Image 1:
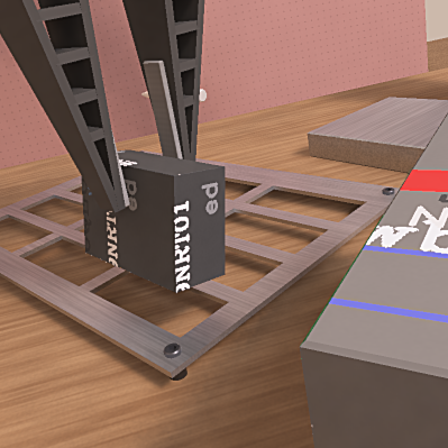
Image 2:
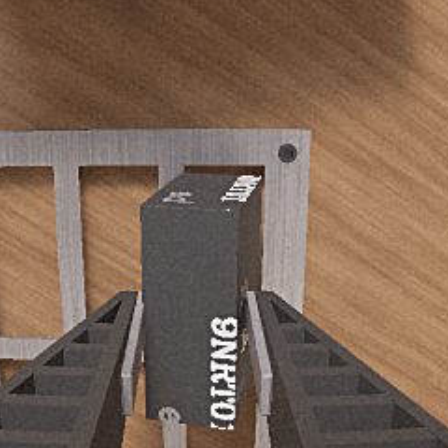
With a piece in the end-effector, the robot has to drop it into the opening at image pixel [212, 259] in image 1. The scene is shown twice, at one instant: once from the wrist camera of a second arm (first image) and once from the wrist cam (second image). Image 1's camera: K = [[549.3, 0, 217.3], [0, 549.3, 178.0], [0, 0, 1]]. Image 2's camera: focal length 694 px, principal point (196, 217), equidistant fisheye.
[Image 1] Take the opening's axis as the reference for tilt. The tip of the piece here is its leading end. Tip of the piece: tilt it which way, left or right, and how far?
11° to the right
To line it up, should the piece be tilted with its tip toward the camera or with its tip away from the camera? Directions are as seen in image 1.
Tilt it 7° with its tip away from the camera.
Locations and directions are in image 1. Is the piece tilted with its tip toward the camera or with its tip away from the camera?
It's tilted 7° with its tip toward the camera.
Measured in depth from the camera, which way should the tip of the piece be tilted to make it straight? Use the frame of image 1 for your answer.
Away from the camera
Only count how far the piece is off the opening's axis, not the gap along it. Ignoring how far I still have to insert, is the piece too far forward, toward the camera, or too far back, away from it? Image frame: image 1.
It's too far forward.
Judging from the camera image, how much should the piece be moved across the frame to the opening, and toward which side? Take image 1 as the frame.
19.3 mm toward the right
